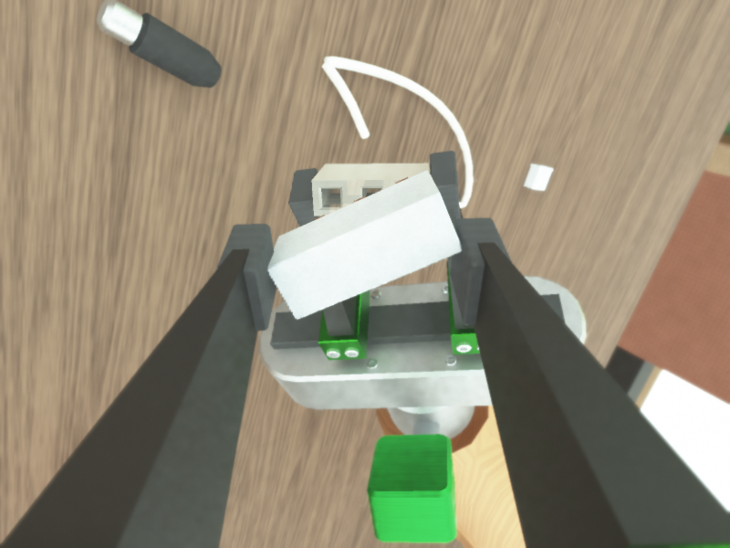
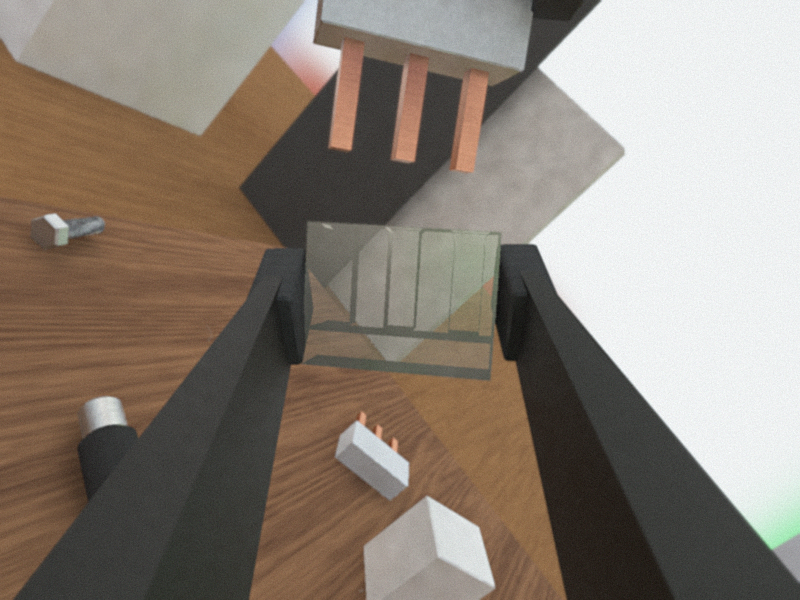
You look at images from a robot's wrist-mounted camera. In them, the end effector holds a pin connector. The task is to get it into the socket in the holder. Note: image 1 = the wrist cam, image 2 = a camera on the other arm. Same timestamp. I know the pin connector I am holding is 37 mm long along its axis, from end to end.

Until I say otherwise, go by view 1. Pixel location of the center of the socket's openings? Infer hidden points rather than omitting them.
(371, 198)
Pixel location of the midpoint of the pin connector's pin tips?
(362, 204)
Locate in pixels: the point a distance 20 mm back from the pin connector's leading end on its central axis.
(363, 230)
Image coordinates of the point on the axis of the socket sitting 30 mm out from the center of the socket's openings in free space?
(363, 229)
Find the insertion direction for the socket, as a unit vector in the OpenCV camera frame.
[0.08, -0.39, 0.92]
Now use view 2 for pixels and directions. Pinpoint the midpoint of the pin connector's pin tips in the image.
(402, 160)
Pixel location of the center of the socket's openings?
(406, 228)
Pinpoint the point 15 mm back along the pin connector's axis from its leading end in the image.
(414, 78)
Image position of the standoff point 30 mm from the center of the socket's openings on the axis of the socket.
(416, 63)
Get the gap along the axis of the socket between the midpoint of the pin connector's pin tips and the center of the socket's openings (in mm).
12.7
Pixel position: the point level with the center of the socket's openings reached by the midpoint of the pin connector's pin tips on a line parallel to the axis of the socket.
(398, 228)
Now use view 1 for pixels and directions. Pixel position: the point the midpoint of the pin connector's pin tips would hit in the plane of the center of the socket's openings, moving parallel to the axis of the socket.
(365, 193)
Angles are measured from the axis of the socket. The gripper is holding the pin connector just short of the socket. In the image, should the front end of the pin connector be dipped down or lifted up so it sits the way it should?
down
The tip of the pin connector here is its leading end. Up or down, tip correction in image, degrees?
Down 2°
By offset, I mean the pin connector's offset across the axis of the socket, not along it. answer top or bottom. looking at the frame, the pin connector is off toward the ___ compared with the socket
top
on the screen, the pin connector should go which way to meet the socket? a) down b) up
a
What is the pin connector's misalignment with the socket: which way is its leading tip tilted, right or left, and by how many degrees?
Left, 5 degrees
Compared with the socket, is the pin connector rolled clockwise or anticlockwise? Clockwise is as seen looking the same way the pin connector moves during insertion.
anticlockwise
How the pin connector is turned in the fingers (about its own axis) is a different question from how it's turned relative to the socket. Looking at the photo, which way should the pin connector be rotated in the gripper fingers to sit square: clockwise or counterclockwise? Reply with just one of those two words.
clockwise
